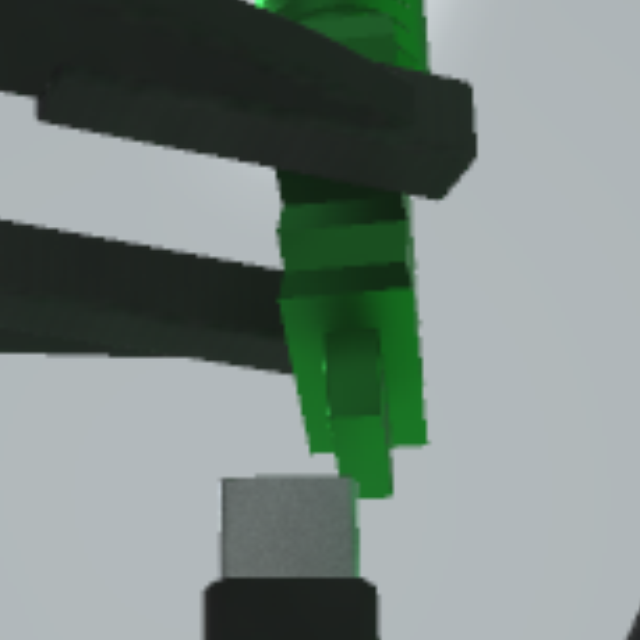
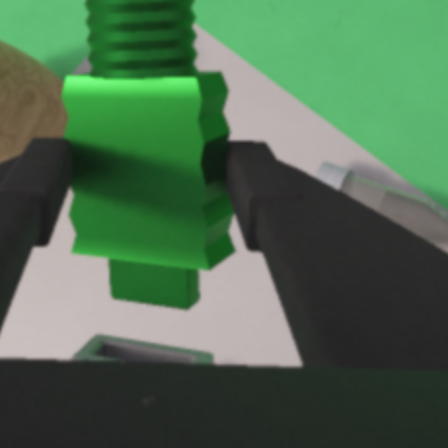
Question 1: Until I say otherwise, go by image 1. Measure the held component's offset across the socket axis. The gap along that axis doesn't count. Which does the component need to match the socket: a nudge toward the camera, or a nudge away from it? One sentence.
It needs a nudge toward the camera.
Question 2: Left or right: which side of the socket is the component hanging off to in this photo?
right
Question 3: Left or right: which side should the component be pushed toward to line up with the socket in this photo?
left
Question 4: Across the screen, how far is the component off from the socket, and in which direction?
8.3 mm to the right
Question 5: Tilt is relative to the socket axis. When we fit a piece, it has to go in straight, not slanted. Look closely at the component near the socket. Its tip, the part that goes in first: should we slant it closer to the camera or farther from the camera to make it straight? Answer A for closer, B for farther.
B
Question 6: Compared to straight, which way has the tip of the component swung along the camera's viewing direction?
Toward the camera
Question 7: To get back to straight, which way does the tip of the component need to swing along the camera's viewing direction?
Away from the camera
